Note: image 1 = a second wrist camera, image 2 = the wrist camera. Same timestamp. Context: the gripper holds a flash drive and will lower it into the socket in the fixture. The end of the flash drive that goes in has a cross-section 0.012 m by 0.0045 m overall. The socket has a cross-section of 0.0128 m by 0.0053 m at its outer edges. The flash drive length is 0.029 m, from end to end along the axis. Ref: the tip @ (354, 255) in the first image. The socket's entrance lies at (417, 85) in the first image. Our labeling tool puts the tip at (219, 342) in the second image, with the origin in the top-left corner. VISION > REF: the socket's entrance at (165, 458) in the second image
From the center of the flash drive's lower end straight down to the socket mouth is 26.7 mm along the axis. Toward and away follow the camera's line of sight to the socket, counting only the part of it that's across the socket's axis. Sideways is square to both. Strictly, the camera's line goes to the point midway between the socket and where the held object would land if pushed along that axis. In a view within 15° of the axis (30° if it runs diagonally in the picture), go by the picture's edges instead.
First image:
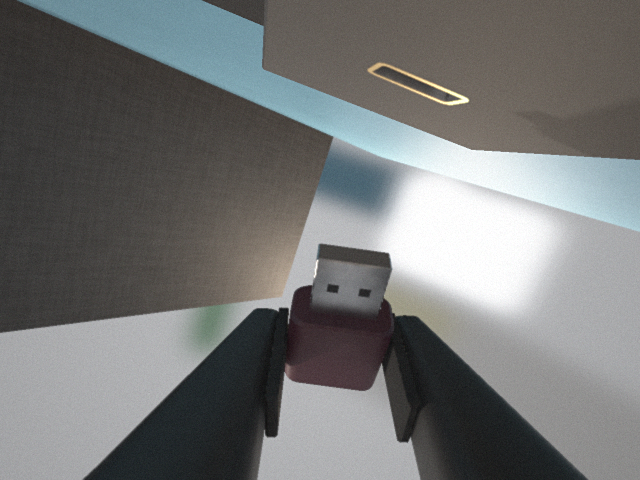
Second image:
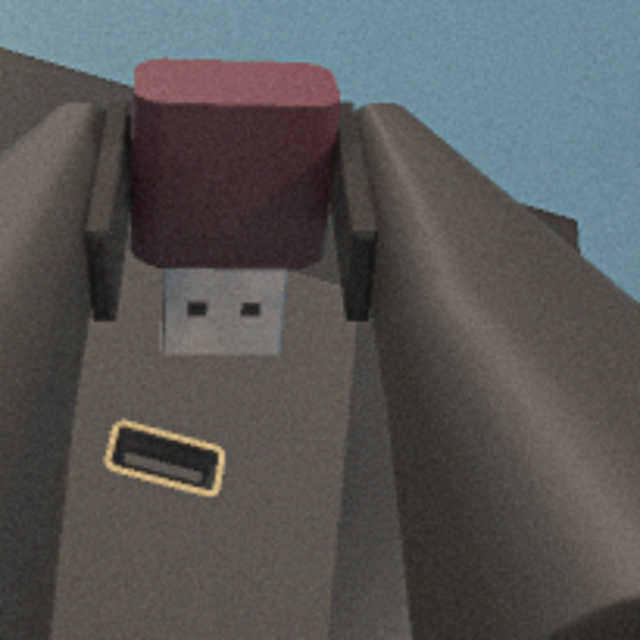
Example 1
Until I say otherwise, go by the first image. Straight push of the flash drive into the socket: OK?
No. Swing the flash drive's rear end 5.8° left and 23.5° closer to the camera, pivoting on its tip. Twist it 9.3° clockwise, as seen from its rear end. Then guide it straight in.
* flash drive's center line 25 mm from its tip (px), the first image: (332, 352)
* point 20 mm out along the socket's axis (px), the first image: (369, 216)
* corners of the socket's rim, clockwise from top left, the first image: (371, 71), (383, 64), (465, 99), (445, 102)
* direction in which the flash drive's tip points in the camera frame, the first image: [0.12, -0.81, -0.57]
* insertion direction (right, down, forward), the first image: [0.31, -0.92, -0.22]
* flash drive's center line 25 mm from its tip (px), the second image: (233, 122)
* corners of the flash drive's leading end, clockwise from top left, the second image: (161, 329), (275, 330), (280, 356), (161, 355)
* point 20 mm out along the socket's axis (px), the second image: (204, 376)
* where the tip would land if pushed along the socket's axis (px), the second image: (166, 456)
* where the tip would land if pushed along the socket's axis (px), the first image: (416, 85)
